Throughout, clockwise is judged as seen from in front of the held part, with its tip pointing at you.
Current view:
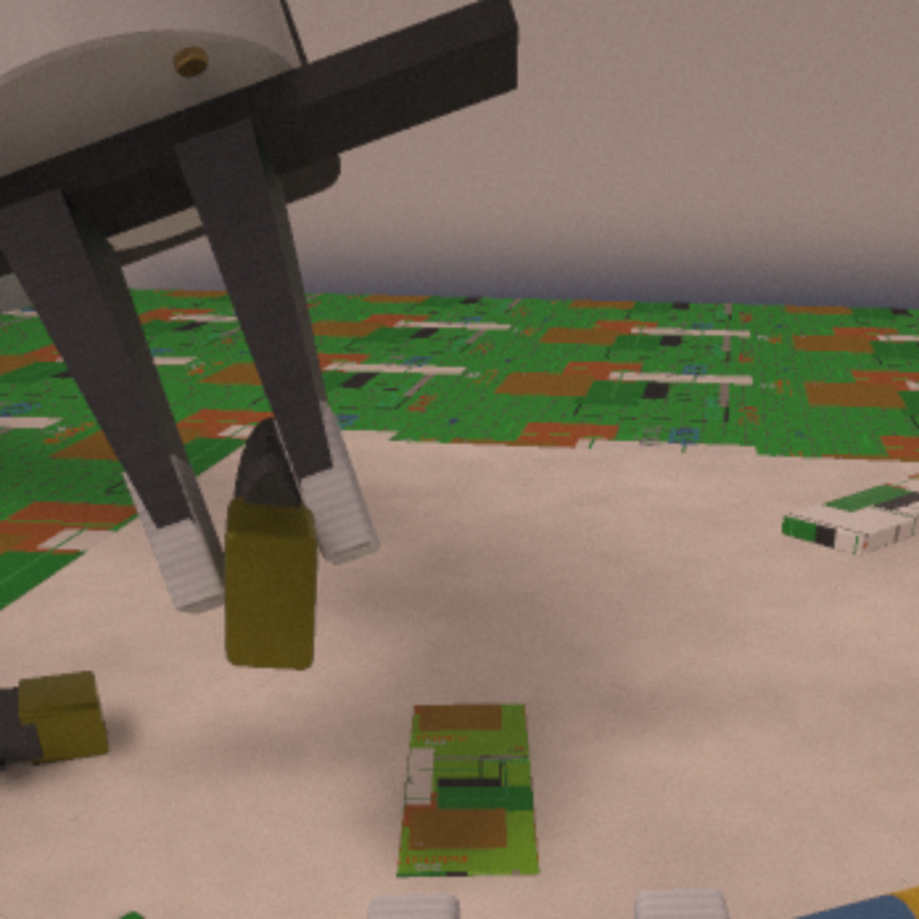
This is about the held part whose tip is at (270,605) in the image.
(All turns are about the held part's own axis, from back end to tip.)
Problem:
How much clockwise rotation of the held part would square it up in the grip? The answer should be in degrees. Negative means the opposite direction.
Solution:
-24.8

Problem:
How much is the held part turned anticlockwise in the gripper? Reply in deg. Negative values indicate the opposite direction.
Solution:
-24.8
